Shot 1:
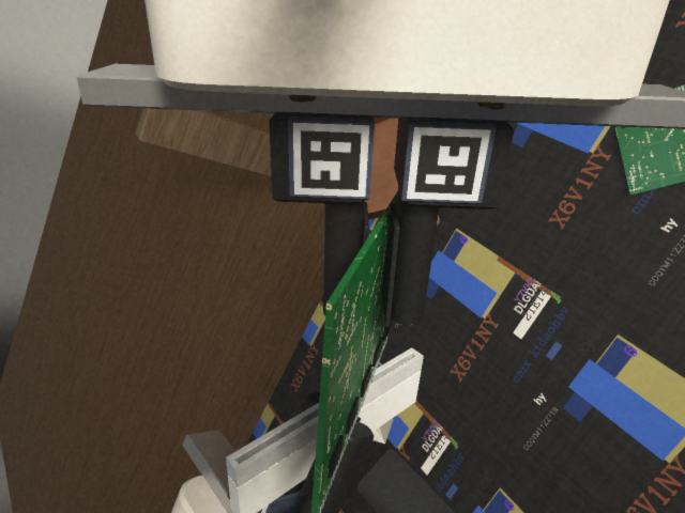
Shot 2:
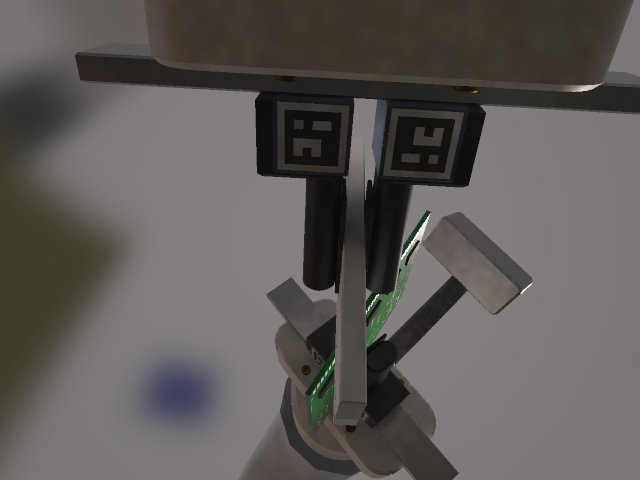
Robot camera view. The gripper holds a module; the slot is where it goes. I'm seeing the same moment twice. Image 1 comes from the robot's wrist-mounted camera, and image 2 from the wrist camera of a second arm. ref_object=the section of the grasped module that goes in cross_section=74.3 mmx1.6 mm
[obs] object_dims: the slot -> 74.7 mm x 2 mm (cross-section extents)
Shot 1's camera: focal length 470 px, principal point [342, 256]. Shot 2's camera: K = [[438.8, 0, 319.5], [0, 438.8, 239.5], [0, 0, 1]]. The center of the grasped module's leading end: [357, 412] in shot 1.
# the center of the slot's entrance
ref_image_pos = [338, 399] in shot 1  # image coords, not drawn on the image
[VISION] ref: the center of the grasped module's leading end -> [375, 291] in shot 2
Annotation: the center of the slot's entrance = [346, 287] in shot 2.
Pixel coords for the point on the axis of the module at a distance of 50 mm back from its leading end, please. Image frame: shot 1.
[374, 278]

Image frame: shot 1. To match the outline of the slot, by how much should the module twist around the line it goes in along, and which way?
Clockwise, 31°.

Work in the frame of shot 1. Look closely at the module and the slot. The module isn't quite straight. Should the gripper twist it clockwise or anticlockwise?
clockwise

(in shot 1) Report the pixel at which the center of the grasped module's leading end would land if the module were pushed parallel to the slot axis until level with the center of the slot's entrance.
[356, 417]

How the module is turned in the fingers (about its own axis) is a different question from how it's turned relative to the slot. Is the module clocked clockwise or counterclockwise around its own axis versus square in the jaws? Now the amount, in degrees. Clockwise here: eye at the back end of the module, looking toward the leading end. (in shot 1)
clockwise, 17°

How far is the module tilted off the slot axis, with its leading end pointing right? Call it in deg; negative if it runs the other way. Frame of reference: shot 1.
-1

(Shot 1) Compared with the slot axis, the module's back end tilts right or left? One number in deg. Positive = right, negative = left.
1

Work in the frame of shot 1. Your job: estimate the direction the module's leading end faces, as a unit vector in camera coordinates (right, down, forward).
[-0.08, 0.86, 0.50]

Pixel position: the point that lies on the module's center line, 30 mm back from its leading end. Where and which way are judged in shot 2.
[367, 327]

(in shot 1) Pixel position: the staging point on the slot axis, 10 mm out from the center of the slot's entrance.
[340, 376]

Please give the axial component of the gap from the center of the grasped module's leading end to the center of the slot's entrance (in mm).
2.1 mm

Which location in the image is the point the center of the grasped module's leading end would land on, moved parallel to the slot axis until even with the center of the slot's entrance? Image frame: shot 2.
[376, 288]

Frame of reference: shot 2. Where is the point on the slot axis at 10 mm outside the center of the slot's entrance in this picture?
[344, 301]

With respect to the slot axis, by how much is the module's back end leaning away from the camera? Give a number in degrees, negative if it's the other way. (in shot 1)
-1

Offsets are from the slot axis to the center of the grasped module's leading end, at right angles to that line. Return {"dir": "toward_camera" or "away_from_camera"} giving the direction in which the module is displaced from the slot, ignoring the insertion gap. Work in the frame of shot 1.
{"dir": "toward_camera"}

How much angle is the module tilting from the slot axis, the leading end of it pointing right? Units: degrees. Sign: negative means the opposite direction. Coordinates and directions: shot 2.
-2

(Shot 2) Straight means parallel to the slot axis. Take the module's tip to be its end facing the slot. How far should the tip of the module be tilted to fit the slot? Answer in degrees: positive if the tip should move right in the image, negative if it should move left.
+2°
